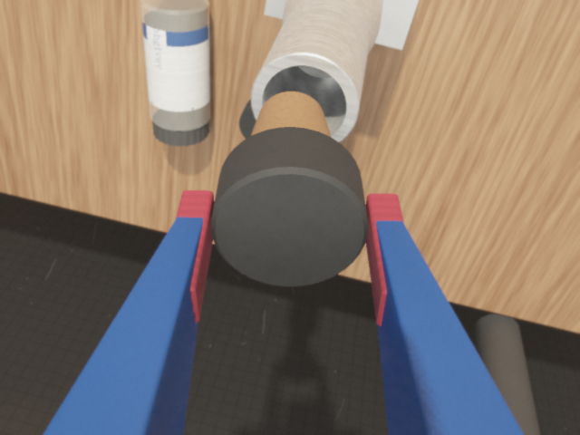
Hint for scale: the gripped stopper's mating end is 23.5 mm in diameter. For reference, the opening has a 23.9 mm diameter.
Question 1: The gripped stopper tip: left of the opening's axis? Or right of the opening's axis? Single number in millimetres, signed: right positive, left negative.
-1.9
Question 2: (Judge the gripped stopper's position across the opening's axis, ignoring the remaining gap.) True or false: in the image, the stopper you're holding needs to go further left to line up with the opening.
False
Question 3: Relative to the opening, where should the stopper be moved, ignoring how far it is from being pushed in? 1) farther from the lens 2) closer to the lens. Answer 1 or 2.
2
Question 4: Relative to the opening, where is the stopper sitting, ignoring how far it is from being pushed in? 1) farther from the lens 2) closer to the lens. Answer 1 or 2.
1
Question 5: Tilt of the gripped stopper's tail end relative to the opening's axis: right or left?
Right
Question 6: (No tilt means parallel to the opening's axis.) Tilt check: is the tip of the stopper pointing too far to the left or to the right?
left
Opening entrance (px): [303, 106]
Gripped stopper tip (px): [291, 121]
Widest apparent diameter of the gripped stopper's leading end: 66 px
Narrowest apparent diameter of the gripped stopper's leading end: 58 px
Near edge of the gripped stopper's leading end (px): [300, 92]
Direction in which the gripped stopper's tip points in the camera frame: [0.01, -0.64, 0.77]
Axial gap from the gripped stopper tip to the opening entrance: 7.5 mm
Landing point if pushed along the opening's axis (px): [295, 108]
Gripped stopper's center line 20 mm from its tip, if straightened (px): [278, 160]
